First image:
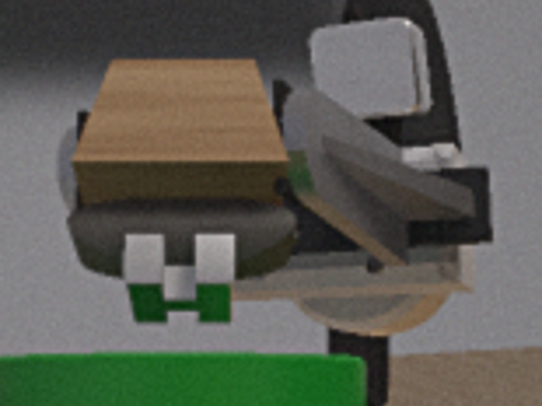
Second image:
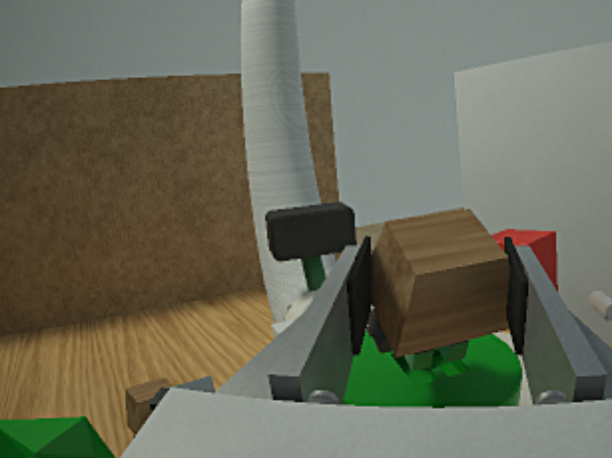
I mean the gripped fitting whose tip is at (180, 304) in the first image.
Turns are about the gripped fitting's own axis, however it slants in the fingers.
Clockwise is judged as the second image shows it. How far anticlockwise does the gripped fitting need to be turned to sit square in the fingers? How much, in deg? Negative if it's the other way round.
-23

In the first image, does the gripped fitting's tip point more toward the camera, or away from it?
Toward

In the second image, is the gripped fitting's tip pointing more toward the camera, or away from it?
Away
